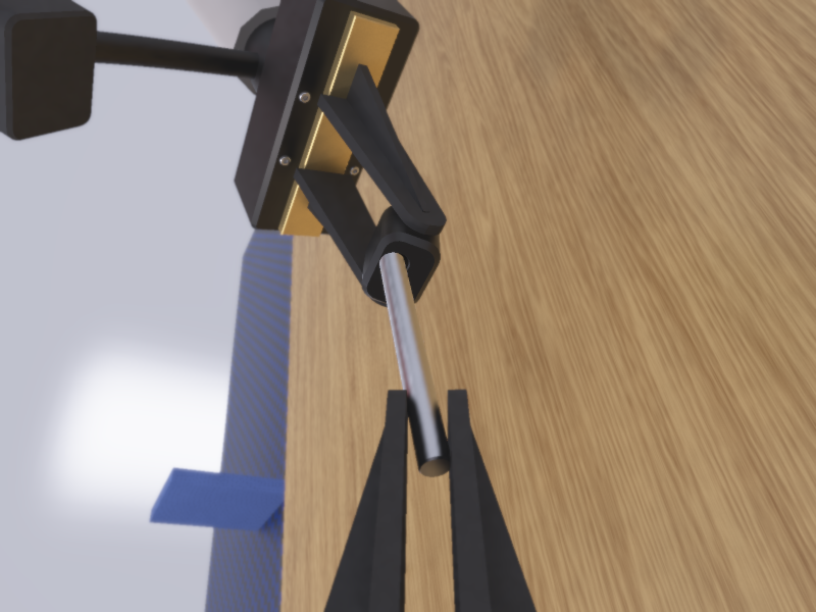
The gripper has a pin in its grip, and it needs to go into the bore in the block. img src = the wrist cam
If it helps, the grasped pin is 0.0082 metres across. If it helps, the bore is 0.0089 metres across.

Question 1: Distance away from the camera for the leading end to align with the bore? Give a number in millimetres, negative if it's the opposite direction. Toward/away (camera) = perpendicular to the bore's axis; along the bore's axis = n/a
17.2
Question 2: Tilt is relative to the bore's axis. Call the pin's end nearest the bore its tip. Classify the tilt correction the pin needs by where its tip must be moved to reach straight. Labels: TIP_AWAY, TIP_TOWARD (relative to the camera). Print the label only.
TIP_AWAY
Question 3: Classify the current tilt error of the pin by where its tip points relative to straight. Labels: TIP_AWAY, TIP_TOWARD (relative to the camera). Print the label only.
TIP_TOWARD
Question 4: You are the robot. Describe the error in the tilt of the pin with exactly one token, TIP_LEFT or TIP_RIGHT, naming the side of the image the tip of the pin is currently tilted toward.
TIP_LEFT
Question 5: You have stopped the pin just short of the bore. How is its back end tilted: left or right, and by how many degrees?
Right, 10°
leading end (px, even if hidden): (391, 261)
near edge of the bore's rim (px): (397, 253)
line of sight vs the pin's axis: 38 degrees
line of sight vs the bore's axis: 35 degrees
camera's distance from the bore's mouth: 22.7 cm
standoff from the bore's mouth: 24.1 mm
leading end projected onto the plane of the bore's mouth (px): (394, 224)
